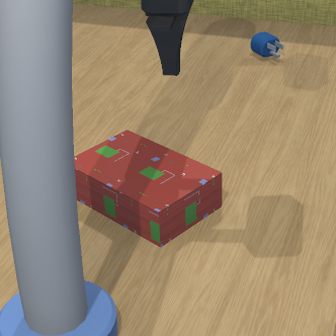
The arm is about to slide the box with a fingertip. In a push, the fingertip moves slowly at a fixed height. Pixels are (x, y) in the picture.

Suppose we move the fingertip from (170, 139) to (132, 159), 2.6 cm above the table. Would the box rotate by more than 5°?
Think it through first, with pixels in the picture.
In the picture, it goes mostly left.
The center of mass is at (142, 184). Projected to the push's height, it's at (142, 178).
The push's line passes above the center of mass.
Pushing left, above the center of mass, turns it counterclockwise.
Answer: Yes
